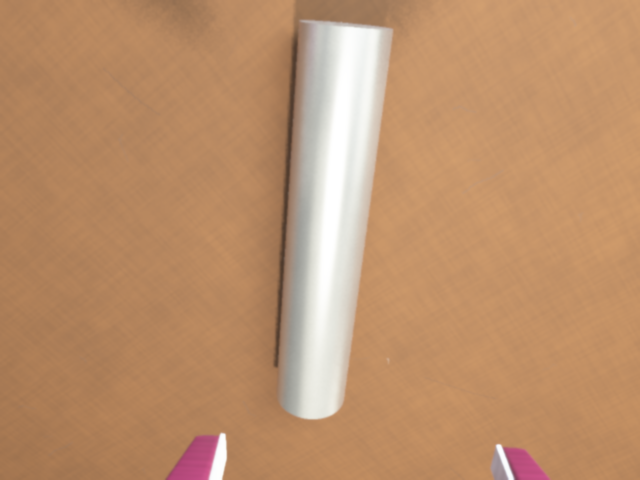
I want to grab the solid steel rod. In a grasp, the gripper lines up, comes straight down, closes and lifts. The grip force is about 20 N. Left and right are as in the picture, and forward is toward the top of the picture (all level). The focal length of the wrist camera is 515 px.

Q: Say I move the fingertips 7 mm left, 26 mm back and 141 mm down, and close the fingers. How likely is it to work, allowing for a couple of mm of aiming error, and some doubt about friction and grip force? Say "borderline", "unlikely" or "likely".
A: unlikely

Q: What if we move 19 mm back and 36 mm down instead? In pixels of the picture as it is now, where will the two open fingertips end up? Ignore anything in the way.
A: (253, 394) and (446, 402)

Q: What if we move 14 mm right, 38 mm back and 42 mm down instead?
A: (304, 428) and (480, 436)

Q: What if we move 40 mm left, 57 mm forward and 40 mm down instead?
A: (62, 118) and (300, 128)

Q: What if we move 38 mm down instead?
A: (250, 335) and (451, 343)

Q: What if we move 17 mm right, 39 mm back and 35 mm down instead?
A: (315, 452) and (498, 459)
